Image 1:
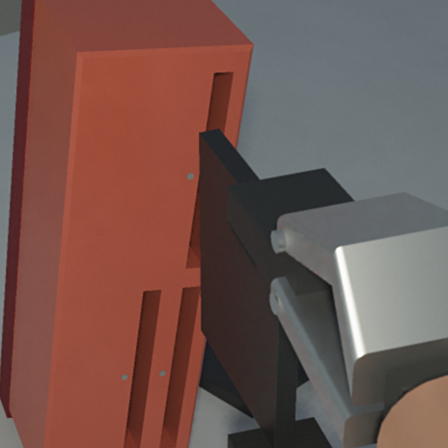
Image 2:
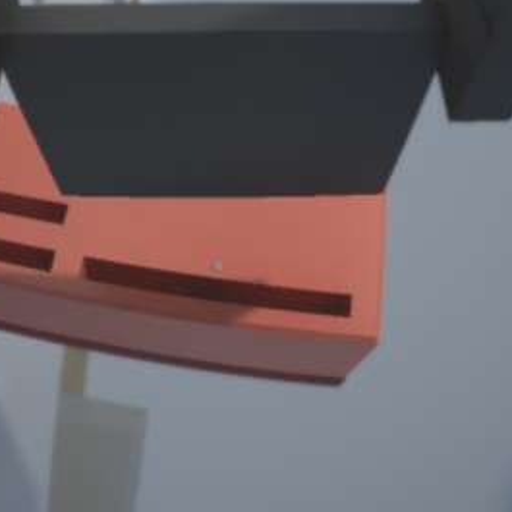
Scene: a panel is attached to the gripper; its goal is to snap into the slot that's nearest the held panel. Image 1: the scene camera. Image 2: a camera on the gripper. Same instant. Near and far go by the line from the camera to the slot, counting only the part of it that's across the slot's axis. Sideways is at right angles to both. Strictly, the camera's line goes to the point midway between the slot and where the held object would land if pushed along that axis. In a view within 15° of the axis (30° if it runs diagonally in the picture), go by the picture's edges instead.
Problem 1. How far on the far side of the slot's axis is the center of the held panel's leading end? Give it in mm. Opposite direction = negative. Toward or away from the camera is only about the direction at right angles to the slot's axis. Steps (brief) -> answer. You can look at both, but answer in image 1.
Image 1: leading end at (209, 234), slot at (208, 174)
Image 2: leading end at (222, 185), slot at (214, 289)
Let g be the gap along the axis, d the offset away from image 1's camera, and s the offset to the right in image 1
s ≈ -9.5 mm
In image 1 it looks 13.1 mm out along the axis: 0.59 g + 0.81 d + 0.02 s = 13.1
In image 2 it looks 1.6 mm across the axis (right is positive): -0.88 d + 0.47 s = 1.6
Solving: g = 32.0 mm, d = -6.9 mm
=> -6.9

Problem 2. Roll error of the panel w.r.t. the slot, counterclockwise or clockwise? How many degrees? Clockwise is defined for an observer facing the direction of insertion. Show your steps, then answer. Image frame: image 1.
Across its leading end, its midline runs from (199, 236) to (219, 232)
Matched to the slot, that would run from (199, 234) to (218, 233)
So it's rolled about 9° counterclockwise
=> 9 deg counterclockwise

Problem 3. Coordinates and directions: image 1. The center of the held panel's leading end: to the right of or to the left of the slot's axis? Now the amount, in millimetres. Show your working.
Leading end at (209, 234), slot at (208, 174)
Gap along the axis ≈ 32.2 mm
Pushed straight in, it lands at (170, 177)
Its miss has a component of 32.9 px left
Scale that way ≈ 3.48 px/mm
Offset = 32.9 / 3.48 = 9.5 mm
=> 9.5 mm left

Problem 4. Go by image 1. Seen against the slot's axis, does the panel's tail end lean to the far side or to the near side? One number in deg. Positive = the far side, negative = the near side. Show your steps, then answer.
If it were straight, the panel would be seen about 38° from end-on
It's seen about 39° from end-on
Its tail end leans 39 - 38 = 1° to the far side, so its leading end points to the near side
=> 1

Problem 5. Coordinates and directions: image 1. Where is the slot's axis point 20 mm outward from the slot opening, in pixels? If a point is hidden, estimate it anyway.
(233, 208)

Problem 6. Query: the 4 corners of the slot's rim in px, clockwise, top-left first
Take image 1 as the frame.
(214, 72), (233, 71), (203, 267), (185, 268)

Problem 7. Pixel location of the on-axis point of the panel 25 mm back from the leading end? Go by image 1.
(244, 284)

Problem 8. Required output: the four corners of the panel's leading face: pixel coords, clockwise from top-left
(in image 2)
(65, 172), (379, 170), (382, 194), (62, 196)

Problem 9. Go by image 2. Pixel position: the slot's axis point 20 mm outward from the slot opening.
(214, 261)

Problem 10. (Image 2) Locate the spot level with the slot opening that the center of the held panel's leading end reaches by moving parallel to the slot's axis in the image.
(221, 243)
